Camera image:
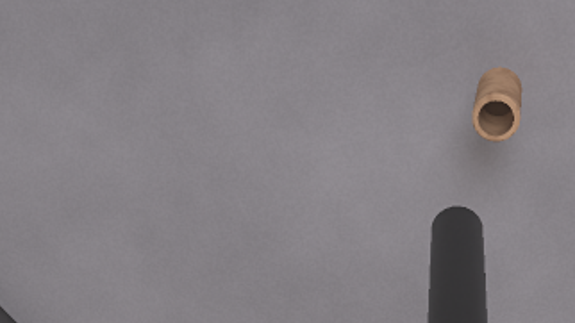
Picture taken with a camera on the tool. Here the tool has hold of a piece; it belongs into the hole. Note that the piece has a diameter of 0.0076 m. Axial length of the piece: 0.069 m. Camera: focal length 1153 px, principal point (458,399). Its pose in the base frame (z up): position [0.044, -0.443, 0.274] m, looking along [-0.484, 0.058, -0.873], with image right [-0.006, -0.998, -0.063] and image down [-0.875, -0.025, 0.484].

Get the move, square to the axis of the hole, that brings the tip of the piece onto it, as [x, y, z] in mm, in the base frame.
[-7.7, -2.7, 0.0]
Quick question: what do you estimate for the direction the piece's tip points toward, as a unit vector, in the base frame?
[0.08, 0.07, -0.99]
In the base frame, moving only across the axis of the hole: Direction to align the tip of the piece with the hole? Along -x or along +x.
-x
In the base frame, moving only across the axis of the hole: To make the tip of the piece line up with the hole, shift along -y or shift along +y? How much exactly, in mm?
-y, 2.7 mm
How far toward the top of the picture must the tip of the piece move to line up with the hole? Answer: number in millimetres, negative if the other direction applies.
-7.7
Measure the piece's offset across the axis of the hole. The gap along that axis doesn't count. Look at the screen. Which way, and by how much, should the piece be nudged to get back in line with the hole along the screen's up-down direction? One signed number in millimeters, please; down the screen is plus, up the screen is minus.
+7.7 mm
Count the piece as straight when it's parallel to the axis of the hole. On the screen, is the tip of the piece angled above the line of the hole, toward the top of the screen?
Yes
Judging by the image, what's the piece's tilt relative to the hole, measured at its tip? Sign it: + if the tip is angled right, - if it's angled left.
-3.8°
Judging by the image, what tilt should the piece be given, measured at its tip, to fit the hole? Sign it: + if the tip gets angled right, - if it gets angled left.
3.8°
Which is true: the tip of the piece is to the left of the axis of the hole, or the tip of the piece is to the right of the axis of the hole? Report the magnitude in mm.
left, 2.8 mm
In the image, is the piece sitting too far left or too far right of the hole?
Left
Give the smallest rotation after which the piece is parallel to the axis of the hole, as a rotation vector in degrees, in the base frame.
[-4, 4, 0]
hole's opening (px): (496,118)
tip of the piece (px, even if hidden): (457,227)
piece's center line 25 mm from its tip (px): (457,310)
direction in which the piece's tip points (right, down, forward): [0.00, -0.55, 0.84]
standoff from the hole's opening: 88.2 mm
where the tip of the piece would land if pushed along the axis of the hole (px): (483,82)
